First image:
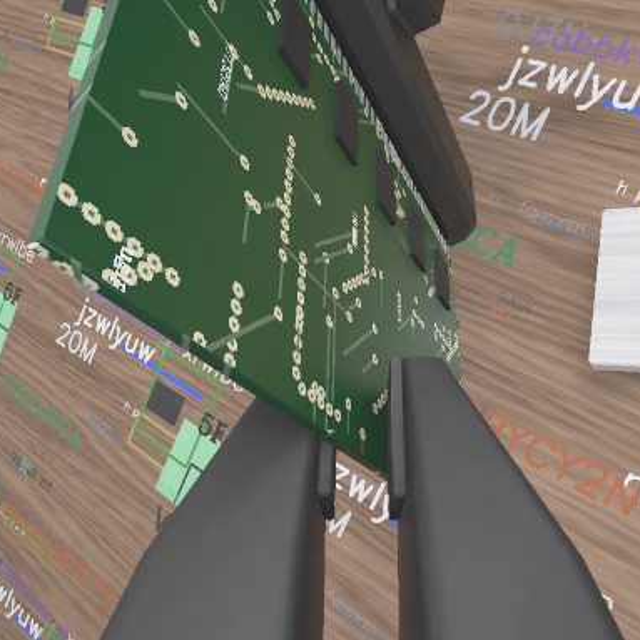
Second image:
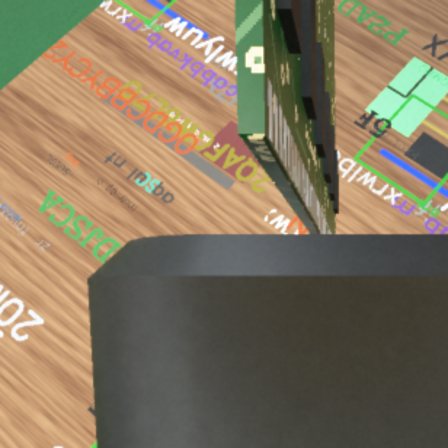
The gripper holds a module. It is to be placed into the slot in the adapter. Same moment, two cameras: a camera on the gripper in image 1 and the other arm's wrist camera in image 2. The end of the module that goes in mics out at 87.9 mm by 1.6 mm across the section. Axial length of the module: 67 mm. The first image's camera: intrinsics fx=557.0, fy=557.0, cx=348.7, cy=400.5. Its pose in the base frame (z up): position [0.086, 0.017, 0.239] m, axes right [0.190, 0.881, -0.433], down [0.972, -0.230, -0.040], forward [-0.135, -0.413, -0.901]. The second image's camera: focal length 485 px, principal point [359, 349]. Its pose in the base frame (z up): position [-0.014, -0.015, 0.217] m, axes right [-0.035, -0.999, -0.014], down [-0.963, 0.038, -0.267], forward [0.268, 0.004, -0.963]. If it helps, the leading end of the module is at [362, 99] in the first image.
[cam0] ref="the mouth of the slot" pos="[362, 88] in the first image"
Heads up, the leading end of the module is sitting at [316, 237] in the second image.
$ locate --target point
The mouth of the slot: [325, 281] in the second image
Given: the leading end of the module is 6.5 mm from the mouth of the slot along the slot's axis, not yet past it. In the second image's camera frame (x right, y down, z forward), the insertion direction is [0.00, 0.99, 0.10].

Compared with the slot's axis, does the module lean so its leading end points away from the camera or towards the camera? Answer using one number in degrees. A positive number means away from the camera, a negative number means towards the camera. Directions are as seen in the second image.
0
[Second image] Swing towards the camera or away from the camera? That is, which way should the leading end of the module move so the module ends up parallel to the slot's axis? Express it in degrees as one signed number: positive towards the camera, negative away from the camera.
0
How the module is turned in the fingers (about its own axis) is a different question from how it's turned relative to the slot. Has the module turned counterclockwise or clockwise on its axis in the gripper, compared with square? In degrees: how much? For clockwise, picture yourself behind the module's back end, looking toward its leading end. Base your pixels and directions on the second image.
27° counterclockwise
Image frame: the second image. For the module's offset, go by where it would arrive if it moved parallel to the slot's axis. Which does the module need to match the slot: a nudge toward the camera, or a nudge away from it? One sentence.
It needs a nudge away from the camera.
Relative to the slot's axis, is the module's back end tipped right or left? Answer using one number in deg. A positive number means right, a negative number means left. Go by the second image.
0
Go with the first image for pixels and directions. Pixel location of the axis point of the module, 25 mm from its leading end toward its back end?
[363, 206]
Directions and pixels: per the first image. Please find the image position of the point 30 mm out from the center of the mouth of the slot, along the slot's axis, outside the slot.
[361, 210]
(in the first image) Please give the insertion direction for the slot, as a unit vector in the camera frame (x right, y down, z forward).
[0.01, -0.90, 0.44]
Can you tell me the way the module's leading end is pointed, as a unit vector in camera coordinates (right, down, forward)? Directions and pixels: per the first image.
[0.01, -0.90, 0.43]
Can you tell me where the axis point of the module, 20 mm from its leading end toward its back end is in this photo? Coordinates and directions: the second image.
[315, 97]
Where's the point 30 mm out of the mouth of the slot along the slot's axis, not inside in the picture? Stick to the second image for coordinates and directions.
[324, 77]
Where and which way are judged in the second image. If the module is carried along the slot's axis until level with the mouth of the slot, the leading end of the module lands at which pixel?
[317, 280]
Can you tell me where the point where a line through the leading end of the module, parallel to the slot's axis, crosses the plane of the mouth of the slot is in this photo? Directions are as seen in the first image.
[363, 75]
